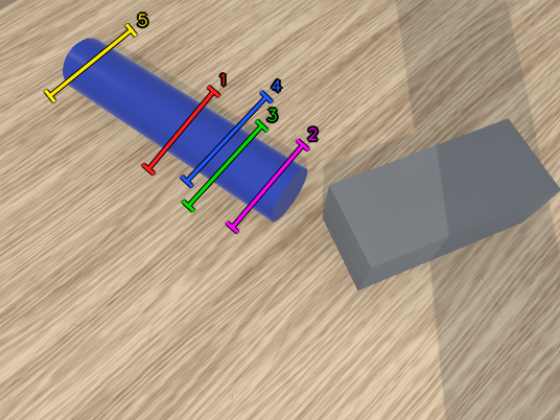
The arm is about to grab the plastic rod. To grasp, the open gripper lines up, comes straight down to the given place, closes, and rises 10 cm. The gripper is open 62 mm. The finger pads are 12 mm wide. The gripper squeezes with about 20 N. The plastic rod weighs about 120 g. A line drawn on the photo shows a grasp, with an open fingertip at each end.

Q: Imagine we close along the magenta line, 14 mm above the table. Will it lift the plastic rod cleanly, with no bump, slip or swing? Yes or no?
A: Yes
